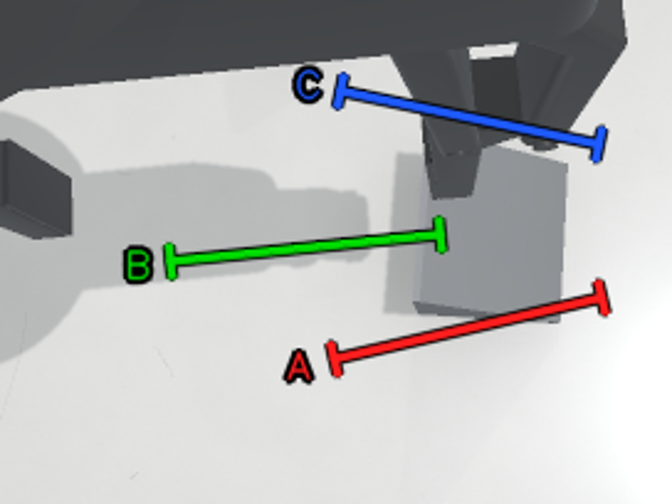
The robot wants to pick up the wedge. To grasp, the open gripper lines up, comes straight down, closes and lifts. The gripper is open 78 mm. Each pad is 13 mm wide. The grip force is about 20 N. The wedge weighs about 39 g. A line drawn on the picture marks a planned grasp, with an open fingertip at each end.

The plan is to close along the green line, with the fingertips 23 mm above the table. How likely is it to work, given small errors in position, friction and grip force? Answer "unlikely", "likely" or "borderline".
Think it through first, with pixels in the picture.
Open fingertips: [170, 261] and [440, 234]
Way in: a finger hits the wedge at [438, 207].
Answer: unlikely
